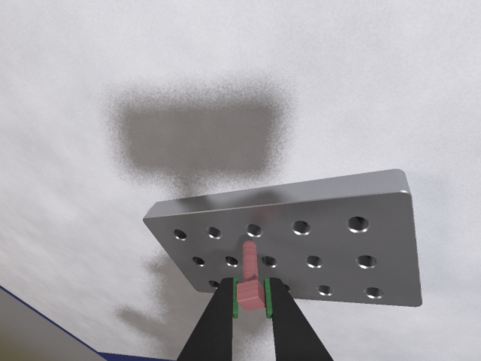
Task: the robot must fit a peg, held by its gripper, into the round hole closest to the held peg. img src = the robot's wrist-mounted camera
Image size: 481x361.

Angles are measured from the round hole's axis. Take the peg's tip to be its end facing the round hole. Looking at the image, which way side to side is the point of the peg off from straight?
Left

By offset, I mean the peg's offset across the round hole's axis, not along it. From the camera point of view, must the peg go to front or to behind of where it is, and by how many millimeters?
To front, 1.6 mm

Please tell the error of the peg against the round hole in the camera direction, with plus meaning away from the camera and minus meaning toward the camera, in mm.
+1.6 mm

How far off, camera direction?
1.6 mm too far from the camera.

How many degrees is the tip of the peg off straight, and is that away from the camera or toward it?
4°, away from the camera
